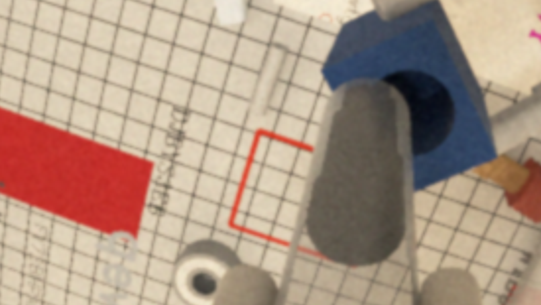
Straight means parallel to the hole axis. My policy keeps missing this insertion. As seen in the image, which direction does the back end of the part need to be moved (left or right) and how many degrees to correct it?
Left, 2 degrees
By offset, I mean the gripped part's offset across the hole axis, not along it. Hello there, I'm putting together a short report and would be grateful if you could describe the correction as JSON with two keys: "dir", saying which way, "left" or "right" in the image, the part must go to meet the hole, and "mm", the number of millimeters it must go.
{"dir": "right", "mm": 14}
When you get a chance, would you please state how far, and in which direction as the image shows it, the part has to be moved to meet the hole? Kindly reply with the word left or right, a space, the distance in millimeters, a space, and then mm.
right 14 mm
